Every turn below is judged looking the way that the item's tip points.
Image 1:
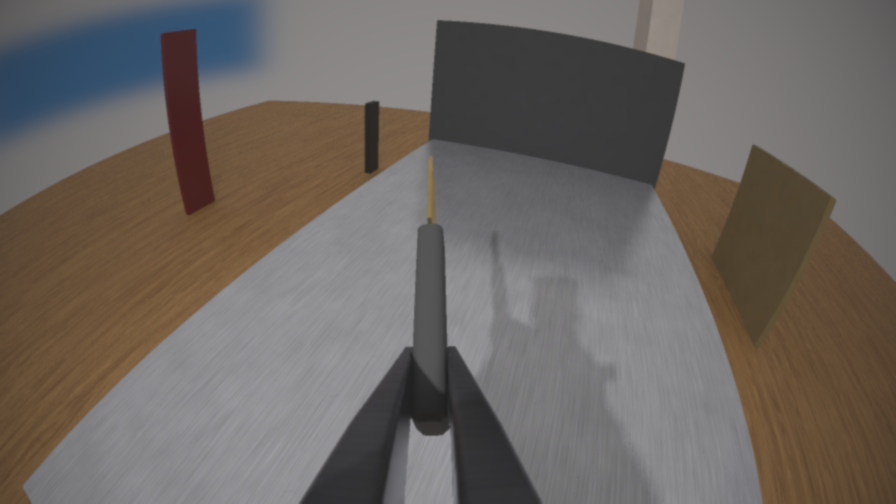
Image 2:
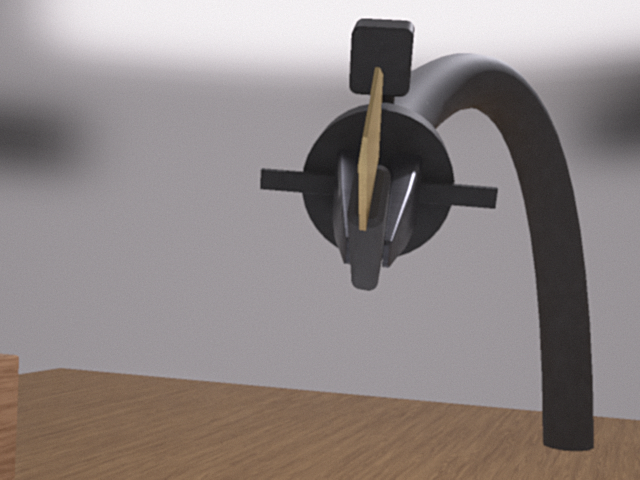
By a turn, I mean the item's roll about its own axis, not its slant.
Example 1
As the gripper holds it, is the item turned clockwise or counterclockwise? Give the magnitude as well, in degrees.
counterclockwise, 4°
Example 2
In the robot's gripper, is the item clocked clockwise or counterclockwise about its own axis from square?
counterclockwise
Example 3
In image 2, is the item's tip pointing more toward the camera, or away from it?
toward
